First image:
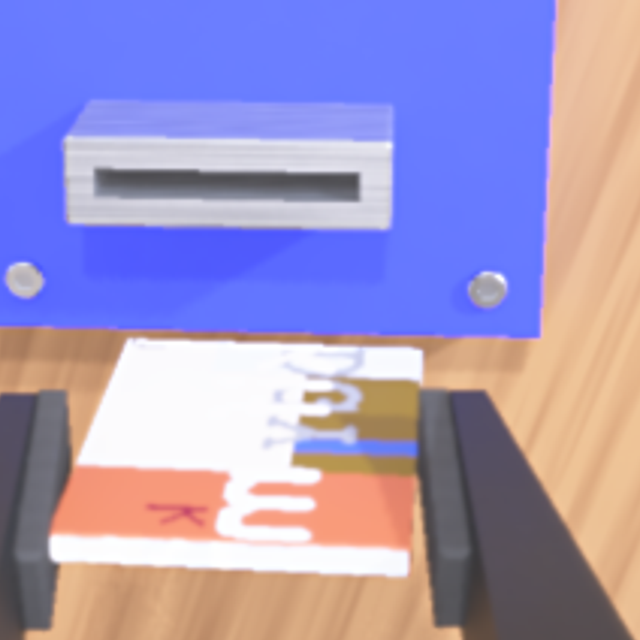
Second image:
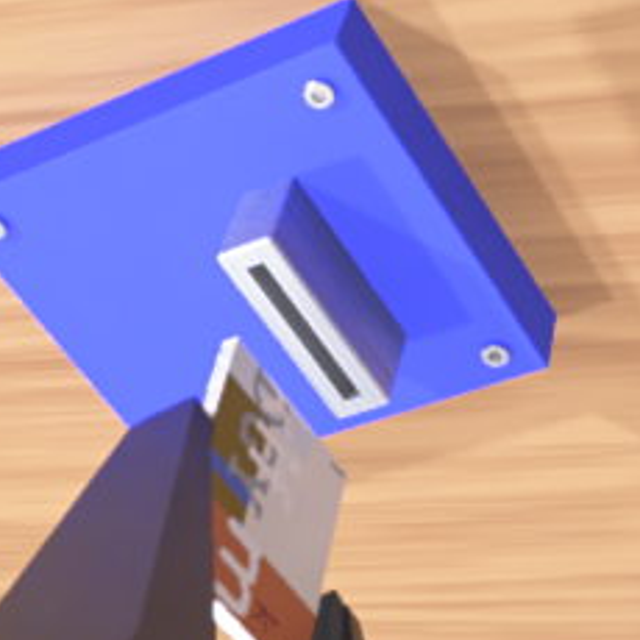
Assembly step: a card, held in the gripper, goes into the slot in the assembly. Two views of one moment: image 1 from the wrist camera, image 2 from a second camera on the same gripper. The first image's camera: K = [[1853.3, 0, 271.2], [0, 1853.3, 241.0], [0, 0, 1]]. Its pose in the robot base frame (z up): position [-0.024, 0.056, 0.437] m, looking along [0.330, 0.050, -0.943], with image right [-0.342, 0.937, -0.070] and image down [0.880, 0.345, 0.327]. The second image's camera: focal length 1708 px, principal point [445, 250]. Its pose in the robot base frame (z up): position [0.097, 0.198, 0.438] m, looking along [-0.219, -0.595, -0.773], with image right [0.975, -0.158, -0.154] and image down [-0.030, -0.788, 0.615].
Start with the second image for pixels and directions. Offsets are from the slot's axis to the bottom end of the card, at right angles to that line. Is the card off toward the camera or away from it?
toward
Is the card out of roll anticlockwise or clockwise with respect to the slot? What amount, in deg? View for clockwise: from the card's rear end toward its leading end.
0°
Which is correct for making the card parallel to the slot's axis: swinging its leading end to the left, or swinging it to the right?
Right
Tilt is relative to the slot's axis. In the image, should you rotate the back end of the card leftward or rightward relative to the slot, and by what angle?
Leftward, 2°
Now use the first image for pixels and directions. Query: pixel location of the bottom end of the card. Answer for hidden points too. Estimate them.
[274, 355]
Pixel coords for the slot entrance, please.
[226, 185]
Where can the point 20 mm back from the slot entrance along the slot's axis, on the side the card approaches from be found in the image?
[204, 257]
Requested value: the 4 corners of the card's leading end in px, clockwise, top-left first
[129, 338], [421, 348], [421, 372], [129, 362]
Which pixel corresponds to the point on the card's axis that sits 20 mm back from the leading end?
[247, 470]
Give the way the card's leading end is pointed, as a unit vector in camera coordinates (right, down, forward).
[0.10, -0.36, 0.93]
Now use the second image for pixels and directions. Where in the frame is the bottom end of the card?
[287, 408]
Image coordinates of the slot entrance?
[305, 333]
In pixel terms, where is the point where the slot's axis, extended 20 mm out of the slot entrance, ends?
[269, 440]
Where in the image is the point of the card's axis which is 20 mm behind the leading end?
[252, 536]
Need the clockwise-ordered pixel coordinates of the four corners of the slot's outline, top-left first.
[244, 268], [263, 261], [362, 395], [344, 401]
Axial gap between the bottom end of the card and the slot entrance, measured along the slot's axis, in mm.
23.0 mm
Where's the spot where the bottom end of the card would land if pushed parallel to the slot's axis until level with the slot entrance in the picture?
[327, 284]
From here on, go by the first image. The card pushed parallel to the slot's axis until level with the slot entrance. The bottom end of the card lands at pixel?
[291, 260]
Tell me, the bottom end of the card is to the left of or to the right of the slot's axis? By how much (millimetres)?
7.5 mm right
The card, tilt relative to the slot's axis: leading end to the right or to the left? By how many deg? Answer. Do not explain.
1° right
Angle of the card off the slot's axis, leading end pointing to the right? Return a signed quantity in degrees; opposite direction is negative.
1
